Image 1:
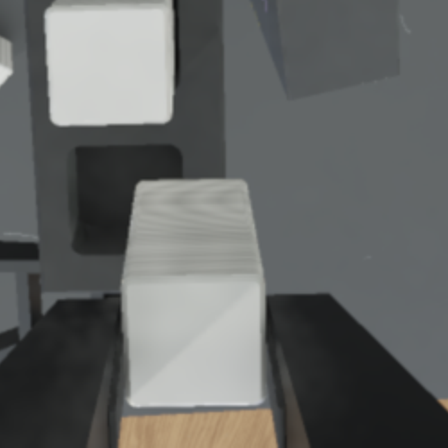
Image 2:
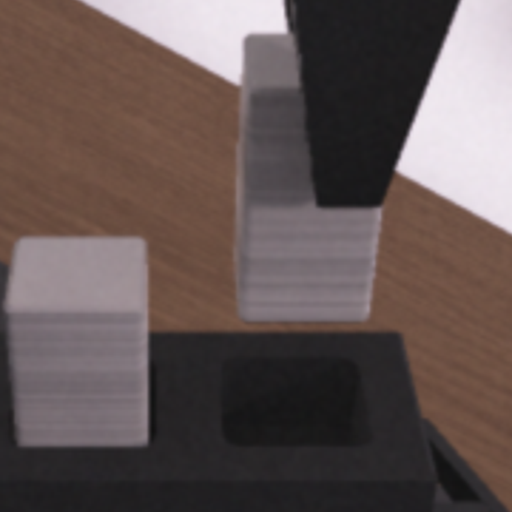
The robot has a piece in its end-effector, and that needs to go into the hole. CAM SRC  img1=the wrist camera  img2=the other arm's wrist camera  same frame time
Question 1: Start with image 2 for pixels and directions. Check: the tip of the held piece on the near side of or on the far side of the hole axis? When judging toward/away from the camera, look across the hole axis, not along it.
Far side
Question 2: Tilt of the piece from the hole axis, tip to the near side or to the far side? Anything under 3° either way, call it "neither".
neither
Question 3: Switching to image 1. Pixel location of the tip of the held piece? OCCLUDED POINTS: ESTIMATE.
(192, 230)
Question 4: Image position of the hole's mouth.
(125, 200)
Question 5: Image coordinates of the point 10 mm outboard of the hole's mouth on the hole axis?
(120, 230)
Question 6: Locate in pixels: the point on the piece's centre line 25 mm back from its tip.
(194, 332)
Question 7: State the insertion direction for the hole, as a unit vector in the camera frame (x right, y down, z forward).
[0.01, -0.19, 0.98]
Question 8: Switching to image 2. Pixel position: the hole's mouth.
(293, 400)
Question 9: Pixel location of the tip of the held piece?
(298, 289)
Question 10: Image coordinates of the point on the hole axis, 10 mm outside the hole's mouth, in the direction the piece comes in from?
(299, 326)
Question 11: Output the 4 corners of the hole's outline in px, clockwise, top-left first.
(218, 357), (357, 357), (374, 446), (223, 446)
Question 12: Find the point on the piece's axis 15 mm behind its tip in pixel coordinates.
(308, 170)
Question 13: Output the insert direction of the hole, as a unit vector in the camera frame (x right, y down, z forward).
[0.00, 0.76, 0.65]
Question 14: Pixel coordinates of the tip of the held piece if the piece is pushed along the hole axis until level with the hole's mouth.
(293, 351)
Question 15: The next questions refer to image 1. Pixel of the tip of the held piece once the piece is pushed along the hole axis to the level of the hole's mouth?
(192, 204)
